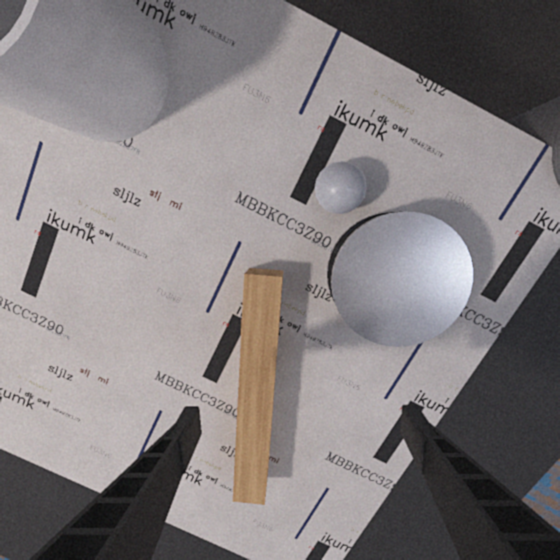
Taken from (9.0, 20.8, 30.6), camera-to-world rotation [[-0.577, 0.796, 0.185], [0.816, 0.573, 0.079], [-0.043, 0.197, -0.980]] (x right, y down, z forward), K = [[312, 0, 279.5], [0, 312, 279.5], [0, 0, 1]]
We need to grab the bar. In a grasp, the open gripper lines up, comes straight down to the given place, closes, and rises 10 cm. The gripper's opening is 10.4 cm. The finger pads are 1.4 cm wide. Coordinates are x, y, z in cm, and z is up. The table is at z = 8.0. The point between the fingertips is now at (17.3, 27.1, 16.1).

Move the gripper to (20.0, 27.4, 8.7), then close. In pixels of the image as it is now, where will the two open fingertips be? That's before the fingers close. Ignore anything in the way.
(212, 387) and (347, 385)

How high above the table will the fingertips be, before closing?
0.7 cm

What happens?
It's held firmly, and lifts cleanly.

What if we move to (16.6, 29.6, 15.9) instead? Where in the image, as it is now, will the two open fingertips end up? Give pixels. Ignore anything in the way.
(248, 434) and (446, 434)

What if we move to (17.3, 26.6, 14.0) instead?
(205, 393) and (382, 392)

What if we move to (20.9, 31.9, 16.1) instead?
(239, 512) and (428, 514)

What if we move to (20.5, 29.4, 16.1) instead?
(205, 484) and (396, 485)

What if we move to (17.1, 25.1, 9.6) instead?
(205, 346) and (349, 344)

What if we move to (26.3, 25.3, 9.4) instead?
(146, 436) and (277, 436)

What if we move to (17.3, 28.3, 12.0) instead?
(234, 390) and (394, 388)
